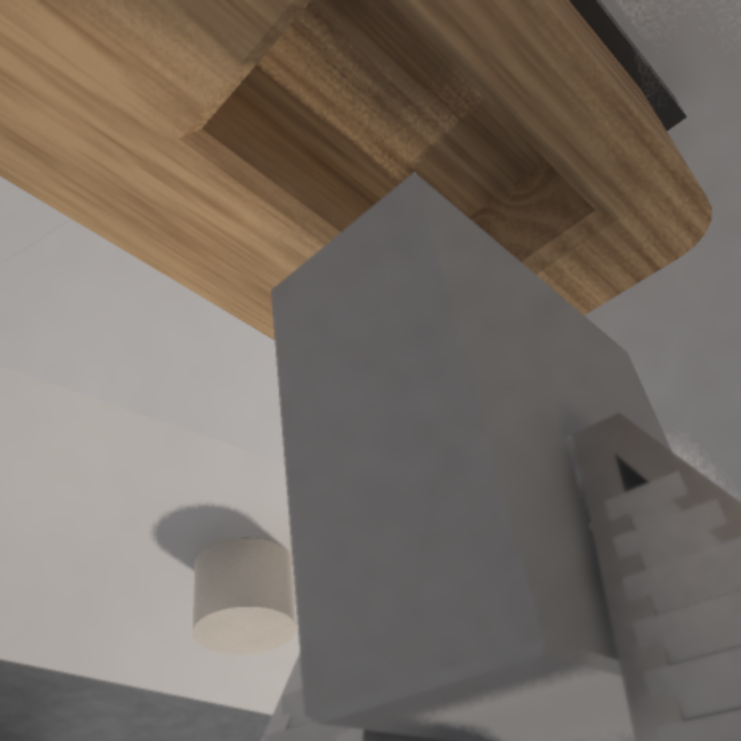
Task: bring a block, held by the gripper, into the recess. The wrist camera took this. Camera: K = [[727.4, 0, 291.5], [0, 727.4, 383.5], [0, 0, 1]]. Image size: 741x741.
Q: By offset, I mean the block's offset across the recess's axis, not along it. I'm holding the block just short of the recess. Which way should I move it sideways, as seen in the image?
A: Left.
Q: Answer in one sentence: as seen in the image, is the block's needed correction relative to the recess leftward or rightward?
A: Its needed correction is leftward.
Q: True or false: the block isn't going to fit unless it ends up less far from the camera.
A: True
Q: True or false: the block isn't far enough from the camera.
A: False
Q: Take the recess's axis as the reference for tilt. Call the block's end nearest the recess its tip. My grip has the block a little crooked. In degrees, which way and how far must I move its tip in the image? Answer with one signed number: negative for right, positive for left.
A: -3°
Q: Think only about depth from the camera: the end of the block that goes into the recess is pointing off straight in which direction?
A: Toward the camera
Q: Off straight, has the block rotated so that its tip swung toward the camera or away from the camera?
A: Toward the camera
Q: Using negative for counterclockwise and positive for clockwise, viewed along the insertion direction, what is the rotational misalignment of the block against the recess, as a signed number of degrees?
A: +2°
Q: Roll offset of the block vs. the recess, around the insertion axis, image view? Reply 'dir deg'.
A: cw 2
